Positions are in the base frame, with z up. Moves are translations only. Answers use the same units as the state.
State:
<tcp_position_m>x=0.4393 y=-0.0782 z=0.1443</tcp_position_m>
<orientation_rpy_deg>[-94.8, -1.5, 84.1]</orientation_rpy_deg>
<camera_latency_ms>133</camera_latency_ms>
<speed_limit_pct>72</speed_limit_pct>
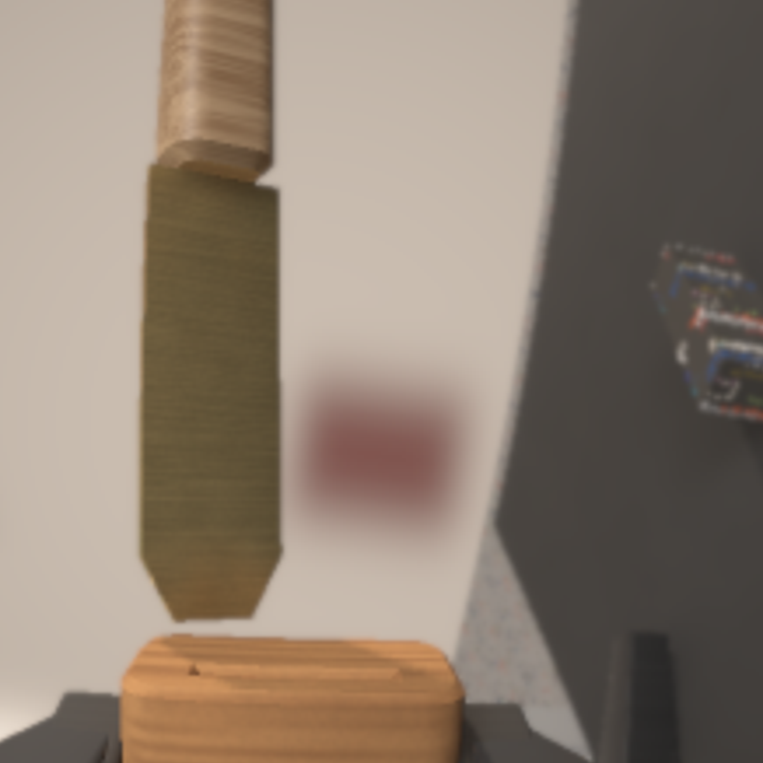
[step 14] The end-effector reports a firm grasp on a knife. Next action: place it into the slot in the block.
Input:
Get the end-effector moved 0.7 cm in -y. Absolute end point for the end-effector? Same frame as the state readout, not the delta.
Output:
x=0.4393 y=-0.0852 z=0.1443
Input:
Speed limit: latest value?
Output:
72%
